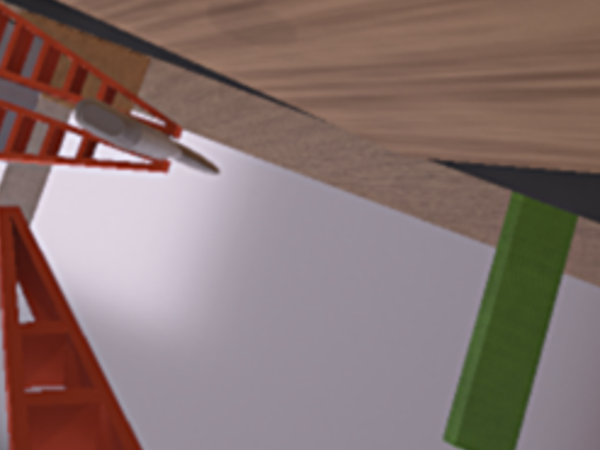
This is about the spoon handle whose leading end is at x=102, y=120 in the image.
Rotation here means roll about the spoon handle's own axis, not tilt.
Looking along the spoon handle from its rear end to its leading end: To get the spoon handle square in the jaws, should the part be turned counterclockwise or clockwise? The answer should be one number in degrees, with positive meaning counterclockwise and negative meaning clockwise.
-8
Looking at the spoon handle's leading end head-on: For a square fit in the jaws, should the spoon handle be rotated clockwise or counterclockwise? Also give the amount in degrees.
8° counterclockwise
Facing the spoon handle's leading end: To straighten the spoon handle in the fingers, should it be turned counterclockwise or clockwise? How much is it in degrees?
8° counterclockwise
